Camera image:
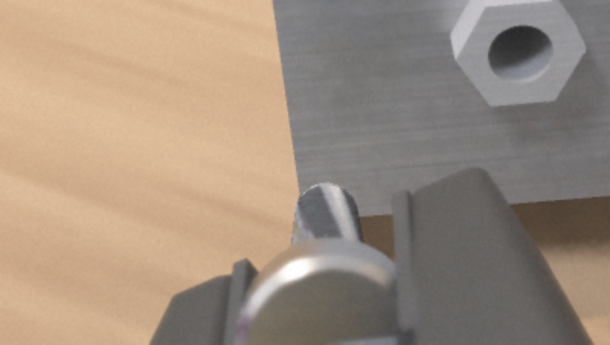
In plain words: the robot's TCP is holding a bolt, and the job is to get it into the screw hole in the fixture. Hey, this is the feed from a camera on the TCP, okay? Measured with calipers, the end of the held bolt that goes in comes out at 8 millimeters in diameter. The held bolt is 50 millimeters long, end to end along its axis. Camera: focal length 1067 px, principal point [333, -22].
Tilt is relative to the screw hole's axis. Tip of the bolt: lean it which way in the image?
Right

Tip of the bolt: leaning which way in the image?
Left

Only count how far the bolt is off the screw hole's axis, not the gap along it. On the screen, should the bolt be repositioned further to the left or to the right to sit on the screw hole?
It should be repositioned further to the right.

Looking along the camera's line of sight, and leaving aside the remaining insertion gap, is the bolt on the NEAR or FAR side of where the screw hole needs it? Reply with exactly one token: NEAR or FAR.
FAR

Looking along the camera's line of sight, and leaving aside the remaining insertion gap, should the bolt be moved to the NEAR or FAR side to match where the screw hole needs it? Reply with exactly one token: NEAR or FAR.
NEAR

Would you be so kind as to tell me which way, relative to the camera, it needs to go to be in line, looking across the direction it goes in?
Toward the camera

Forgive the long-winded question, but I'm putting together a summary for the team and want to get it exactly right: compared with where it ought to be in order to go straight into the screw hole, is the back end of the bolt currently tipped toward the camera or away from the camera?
Toward

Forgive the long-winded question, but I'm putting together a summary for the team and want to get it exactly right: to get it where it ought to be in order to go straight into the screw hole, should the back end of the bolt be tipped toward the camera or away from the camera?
Away

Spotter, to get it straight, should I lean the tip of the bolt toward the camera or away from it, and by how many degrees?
Toward the camera, 23°
